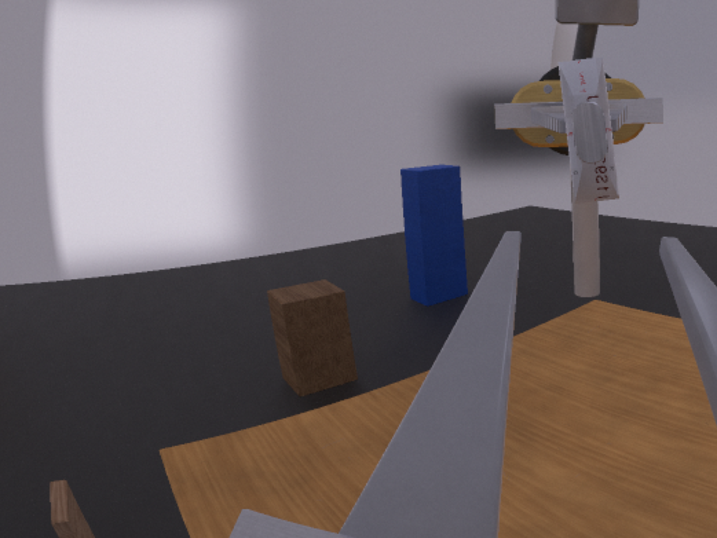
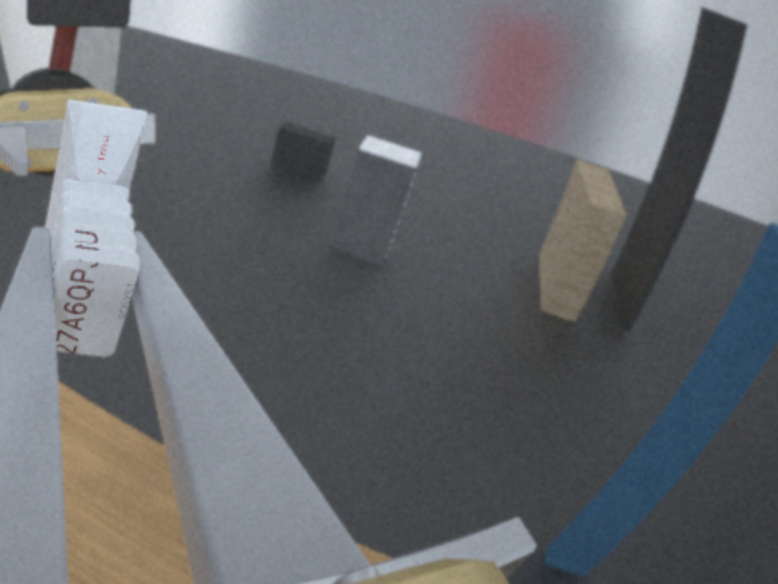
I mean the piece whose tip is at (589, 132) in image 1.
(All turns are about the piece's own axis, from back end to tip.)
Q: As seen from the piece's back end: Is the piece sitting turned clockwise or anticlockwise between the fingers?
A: clockwise
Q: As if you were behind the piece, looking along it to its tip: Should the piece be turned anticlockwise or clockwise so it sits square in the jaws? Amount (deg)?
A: 5 degrees anticlockwise
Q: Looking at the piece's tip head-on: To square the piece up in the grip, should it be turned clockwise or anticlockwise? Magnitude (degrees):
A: 5 degrees clockwise
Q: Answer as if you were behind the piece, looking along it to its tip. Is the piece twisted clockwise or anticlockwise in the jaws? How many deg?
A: 5 degrees clockwise
